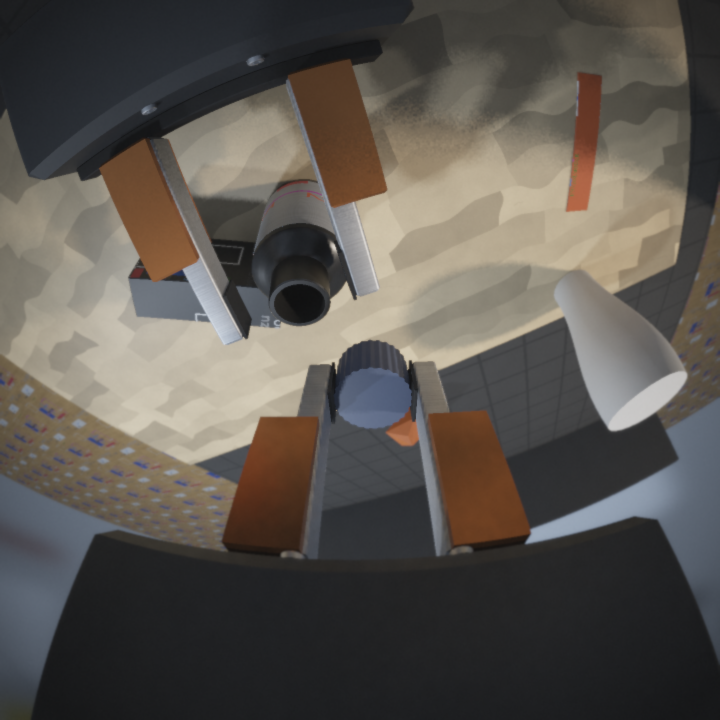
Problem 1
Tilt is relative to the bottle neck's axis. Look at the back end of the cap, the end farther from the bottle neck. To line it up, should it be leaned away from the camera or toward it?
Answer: Away
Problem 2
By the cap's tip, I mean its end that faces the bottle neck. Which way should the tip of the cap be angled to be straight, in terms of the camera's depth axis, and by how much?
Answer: Toward the camera, 18°
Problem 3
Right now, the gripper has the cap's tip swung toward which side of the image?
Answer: Right
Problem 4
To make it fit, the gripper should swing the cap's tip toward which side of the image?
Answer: Left
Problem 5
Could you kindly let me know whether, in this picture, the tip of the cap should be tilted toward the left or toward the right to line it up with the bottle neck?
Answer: The tip should be tilted toward the left.
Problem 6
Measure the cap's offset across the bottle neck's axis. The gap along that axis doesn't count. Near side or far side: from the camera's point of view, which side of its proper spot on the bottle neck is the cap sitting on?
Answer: Far side
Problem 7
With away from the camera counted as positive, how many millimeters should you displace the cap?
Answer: -28.1 mm
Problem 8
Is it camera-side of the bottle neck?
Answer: No.
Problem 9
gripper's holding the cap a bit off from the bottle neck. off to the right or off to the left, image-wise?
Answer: to the right
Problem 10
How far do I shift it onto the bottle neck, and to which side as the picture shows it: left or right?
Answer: 28.4 mm to the left
